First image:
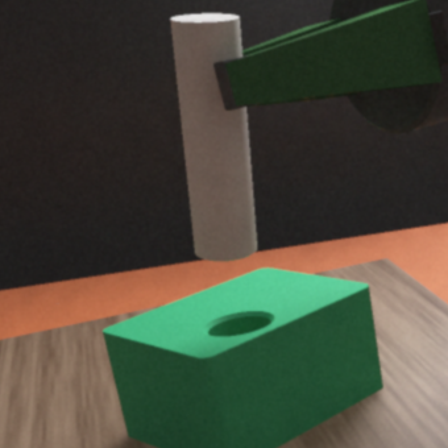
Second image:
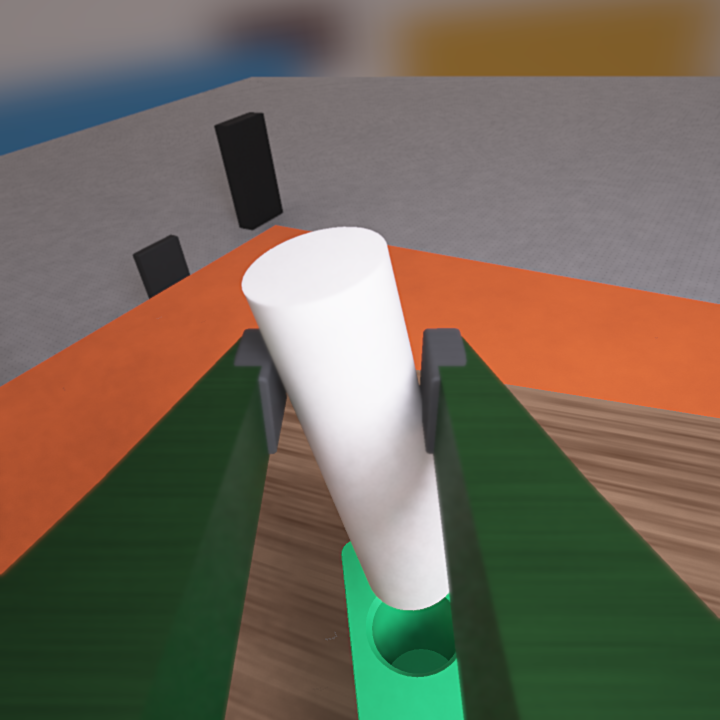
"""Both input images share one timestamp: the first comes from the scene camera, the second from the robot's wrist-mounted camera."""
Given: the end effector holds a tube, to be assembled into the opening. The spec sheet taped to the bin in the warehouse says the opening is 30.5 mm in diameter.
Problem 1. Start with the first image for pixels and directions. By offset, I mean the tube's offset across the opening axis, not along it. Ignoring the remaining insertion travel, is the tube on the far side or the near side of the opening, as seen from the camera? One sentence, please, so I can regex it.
It is on the far side.
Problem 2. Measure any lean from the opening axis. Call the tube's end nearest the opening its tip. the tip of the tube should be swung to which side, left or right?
right
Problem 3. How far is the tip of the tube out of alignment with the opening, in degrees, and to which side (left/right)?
5 degrees, left
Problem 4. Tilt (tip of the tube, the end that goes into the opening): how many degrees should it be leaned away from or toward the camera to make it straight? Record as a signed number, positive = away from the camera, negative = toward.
-5°
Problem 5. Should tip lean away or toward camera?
toward
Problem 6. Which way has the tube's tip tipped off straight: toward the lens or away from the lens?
Away from the lens, by 5°.
